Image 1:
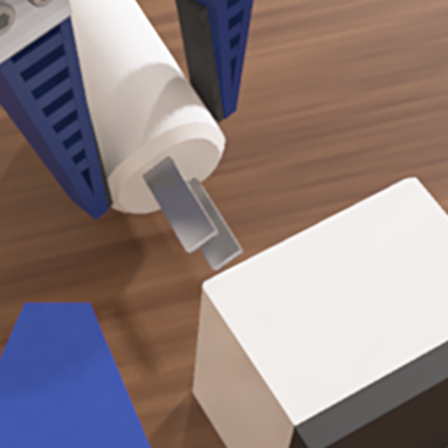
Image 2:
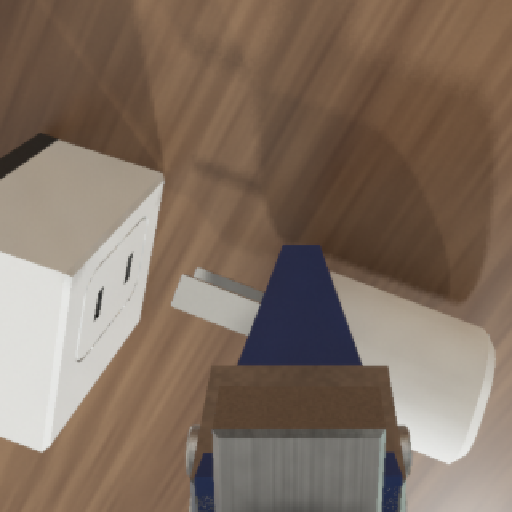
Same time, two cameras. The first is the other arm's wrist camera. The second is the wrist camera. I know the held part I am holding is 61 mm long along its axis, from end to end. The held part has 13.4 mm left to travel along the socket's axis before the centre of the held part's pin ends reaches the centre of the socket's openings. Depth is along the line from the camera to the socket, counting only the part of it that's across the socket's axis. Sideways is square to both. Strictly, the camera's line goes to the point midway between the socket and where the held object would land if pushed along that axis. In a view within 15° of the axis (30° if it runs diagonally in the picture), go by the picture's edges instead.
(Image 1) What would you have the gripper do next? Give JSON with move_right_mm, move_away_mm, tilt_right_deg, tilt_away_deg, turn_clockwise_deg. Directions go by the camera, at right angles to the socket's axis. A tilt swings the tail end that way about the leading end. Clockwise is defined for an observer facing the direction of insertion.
{"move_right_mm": 4.0, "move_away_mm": -1.9, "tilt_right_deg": -3, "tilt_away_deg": -1, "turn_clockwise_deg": -27}
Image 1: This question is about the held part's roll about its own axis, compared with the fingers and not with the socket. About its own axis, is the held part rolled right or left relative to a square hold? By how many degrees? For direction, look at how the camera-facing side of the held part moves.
Left, 27 deg
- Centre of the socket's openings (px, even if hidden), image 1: (275, 296)
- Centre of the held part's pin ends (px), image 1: (216, 253)
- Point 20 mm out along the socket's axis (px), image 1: (213, 208)
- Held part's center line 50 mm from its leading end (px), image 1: (95, 55)
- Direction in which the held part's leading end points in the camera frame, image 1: [0.43, 0.71, -0.56]
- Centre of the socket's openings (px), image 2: (114, 285)
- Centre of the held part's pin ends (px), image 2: (184, 285)
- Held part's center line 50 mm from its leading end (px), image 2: (421, 376)
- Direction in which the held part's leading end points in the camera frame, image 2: [-0.94, -0.33, 0.10]
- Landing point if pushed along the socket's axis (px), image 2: (123, 264)
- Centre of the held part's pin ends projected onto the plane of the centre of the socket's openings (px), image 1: (258, 313)
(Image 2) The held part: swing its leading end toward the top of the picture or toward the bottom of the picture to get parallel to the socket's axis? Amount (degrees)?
Down, 2 deg
